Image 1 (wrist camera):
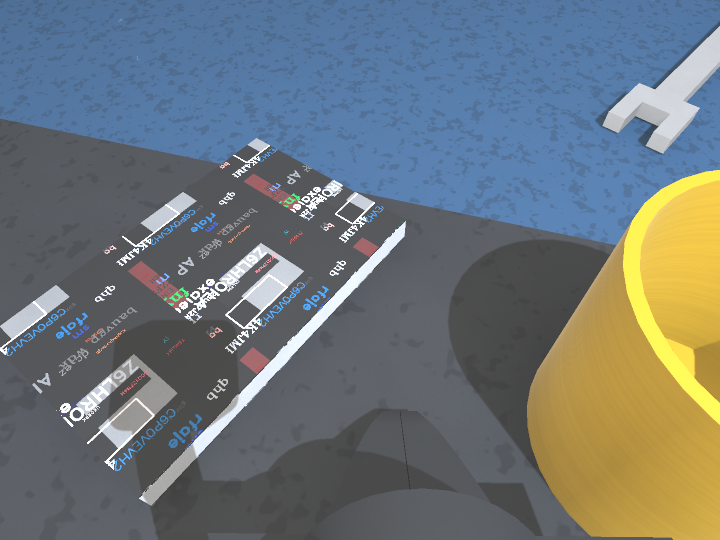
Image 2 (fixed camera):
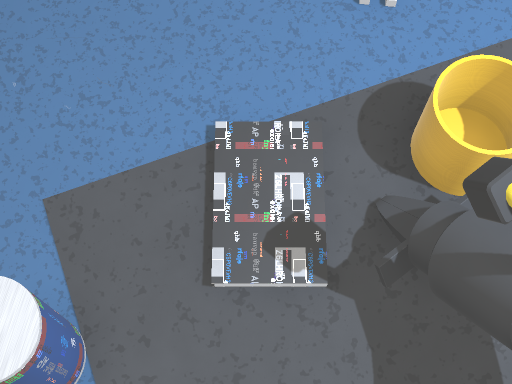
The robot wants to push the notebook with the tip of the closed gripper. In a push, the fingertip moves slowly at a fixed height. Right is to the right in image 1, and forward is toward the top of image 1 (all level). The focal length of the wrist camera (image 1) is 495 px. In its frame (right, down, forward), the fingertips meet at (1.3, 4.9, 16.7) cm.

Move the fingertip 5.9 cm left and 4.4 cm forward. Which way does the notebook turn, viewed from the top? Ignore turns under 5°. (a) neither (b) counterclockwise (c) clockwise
a
